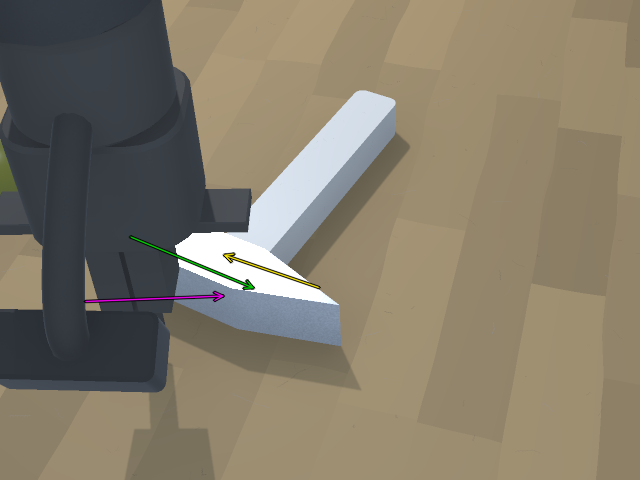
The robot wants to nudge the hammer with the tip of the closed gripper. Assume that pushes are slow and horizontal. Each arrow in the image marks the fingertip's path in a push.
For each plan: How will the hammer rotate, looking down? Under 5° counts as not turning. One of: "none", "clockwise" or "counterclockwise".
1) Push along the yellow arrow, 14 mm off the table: counterclockwise
